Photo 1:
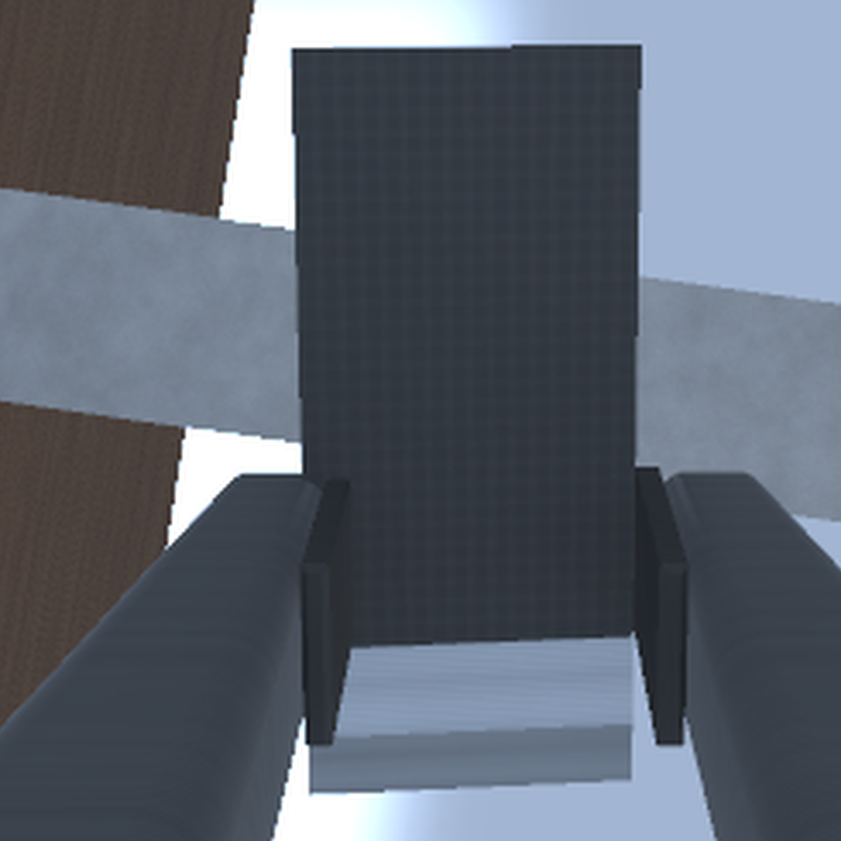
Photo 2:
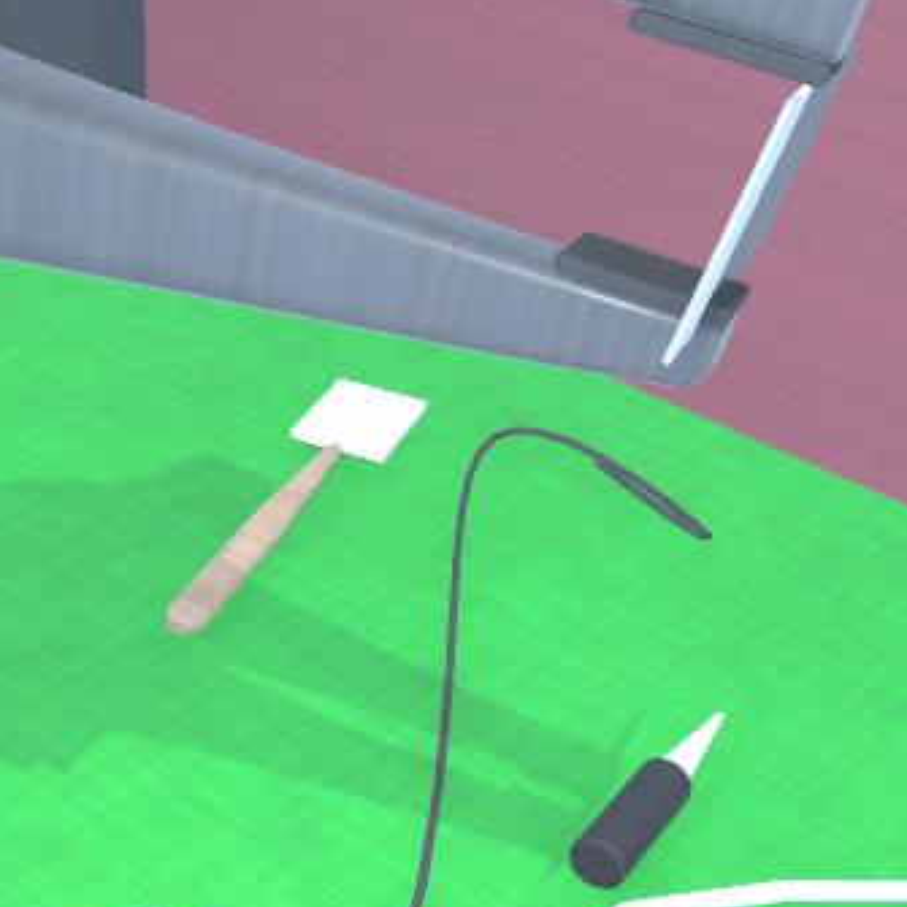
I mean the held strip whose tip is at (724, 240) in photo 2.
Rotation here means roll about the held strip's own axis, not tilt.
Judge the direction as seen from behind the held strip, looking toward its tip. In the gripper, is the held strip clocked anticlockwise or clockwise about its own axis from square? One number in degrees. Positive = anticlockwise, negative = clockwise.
5
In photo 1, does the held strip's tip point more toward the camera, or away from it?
away
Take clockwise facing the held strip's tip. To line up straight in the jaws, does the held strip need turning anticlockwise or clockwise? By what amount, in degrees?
5° anticlockwise
